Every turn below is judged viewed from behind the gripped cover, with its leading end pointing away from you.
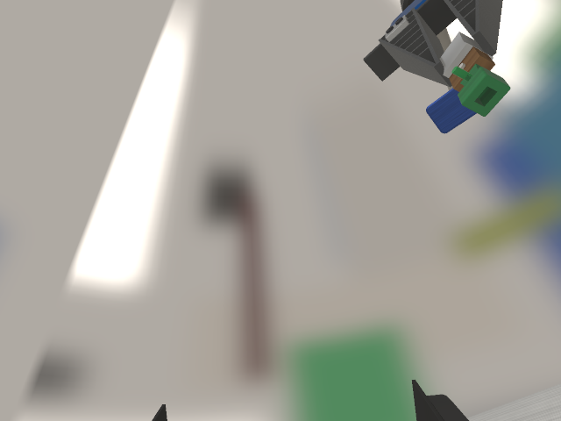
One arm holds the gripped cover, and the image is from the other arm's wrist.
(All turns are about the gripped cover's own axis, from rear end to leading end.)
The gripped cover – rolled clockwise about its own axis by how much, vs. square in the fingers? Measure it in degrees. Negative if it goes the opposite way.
19
